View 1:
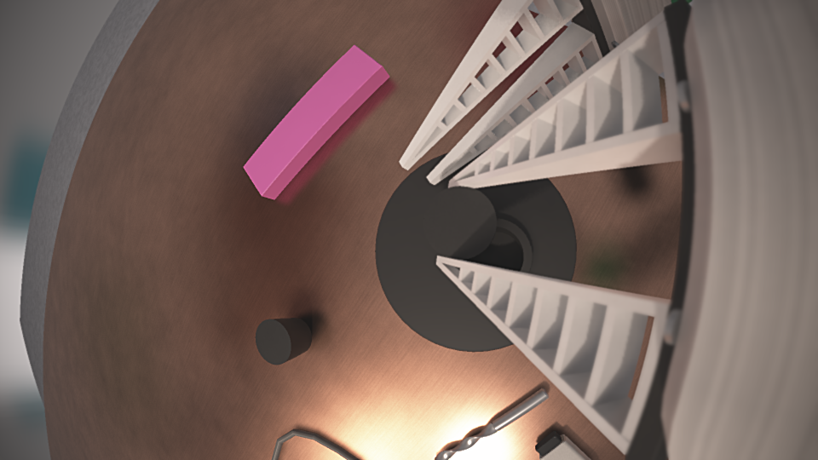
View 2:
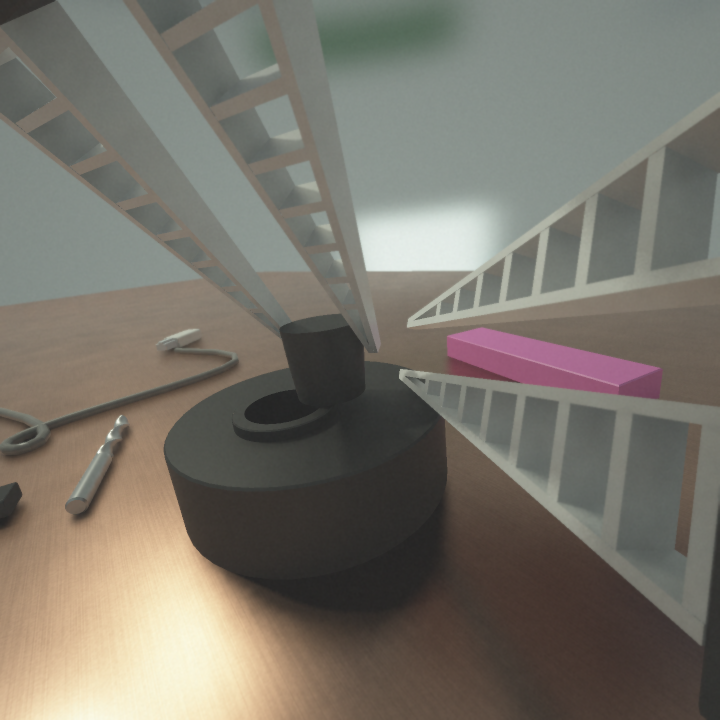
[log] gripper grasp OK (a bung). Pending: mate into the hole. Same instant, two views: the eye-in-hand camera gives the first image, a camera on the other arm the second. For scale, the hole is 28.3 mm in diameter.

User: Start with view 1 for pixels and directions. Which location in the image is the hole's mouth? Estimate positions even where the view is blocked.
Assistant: (493, 256)
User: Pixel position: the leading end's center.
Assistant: (468, 228)
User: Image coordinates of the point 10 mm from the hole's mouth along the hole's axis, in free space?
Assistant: (492, 256)
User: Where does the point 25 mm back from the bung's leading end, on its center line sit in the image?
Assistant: (460, 222)
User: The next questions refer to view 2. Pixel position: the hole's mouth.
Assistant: (285, 405)
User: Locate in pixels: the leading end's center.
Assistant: (332, 391)
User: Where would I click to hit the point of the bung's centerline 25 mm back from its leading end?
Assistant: (321, 326)
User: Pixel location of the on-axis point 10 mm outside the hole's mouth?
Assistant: (280, 379)
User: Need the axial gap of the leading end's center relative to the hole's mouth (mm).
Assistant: 0.4 mm
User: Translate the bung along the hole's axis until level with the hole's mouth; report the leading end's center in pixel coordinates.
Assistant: (332, 392)
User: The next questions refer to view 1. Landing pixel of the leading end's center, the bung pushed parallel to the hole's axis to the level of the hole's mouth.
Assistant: (468, 228)
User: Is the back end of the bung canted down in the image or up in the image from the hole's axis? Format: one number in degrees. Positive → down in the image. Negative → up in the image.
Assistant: 1
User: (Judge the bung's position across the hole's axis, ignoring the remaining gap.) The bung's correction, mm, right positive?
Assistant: 11.6 mm
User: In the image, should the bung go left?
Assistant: No
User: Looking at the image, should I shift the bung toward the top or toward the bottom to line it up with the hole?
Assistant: Shift it toward the bottom of the image.
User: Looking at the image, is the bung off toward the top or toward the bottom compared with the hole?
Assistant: It's off toward the top of the image.
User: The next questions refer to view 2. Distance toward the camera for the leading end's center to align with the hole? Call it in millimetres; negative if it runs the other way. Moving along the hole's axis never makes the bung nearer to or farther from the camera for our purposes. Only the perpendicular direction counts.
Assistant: 3.5
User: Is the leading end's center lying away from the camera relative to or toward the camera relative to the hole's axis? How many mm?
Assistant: away, 3.5 mm
